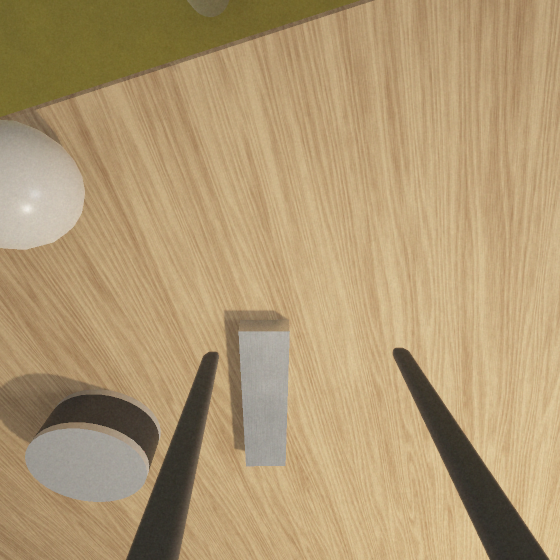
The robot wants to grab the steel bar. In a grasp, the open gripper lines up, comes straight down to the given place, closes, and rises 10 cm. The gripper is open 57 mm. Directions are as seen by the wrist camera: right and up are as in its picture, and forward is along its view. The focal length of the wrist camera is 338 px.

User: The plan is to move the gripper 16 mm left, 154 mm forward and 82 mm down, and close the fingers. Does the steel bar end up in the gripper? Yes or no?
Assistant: Yes
